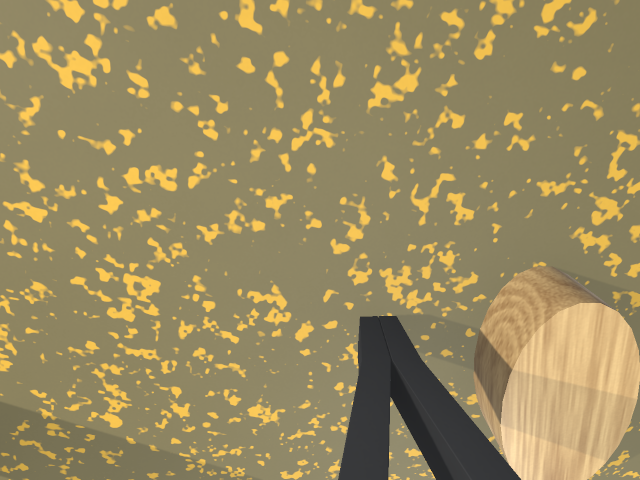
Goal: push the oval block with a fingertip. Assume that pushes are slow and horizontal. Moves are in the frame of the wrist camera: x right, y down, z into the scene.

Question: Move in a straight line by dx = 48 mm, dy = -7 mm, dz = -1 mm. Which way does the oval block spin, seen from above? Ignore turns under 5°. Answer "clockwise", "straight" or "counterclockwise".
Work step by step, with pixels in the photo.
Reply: The push goes from (376, 331) to (554, 306).
In the photo, it goes mostly right.
The center of mass is at (548, 388). Projected to the push's height, it's at (542, 381).
The push's line passes above the center of mass.
Pushing right, above the center of mass, turns it clockwise.
Answer: clockwise

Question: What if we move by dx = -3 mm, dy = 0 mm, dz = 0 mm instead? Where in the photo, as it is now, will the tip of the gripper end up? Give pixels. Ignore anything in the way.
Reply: (367, 331)
